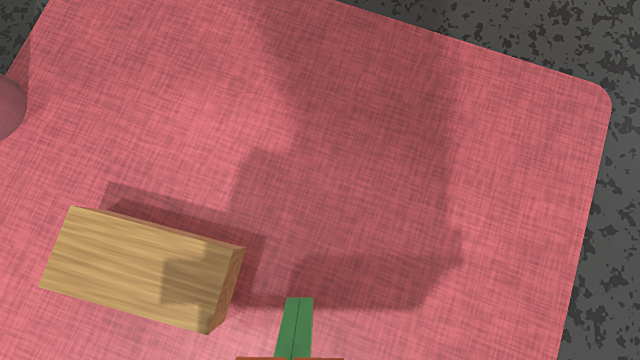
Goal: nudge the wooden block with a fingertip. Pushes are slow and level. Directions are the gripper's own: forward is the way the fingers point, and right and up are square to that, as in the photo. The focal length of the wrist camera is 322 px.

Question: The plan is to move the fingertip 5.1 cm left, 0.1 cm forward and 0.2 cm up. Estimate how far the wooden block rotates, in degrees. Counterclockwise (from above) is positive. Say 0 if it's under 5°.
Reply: -9
